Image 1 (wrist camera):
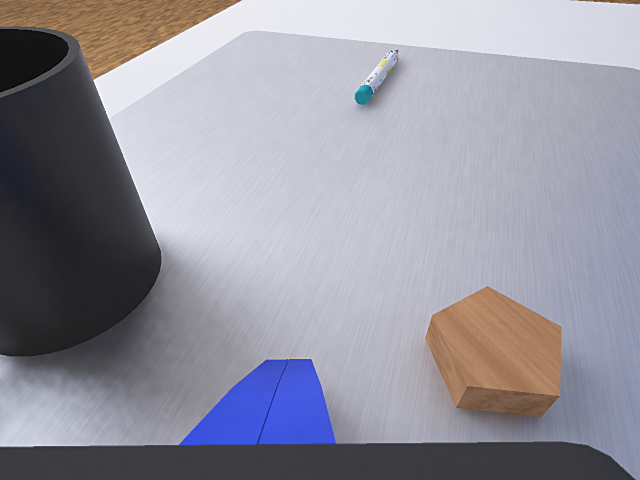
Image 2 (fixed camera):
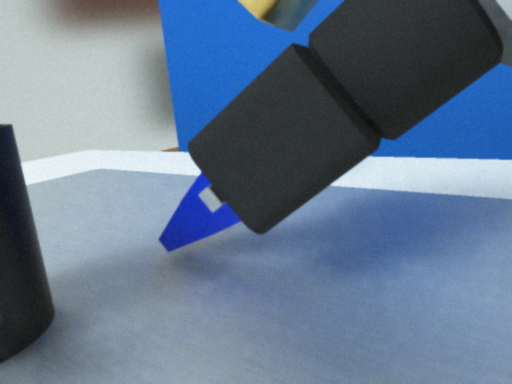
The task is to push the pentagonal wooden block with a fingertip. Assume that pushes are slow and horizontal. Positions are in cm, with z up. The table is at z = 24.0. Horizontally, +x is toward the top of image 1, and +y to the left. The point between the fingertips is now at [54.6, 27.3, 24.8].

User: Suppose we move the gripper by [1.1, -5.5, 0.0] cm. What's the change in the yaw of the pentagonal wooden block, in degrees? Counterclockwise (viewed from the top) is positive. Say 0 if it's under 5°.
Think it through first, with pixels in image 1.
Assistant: The push goes from [289, 371] to [454, 340].
In image 1, it goes mostly right.
The center of mass is at [493, 350].
The push's line passes above the center of mass.
Pushing right, above the center of mass, turns it clockwise.
Answer: -7

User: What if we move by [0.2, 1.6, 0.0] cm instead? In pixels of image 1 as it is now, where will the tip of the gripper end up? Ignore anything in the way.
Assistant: [239, 365]

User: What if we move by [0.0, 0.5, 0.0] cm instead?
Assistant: [272, 371]
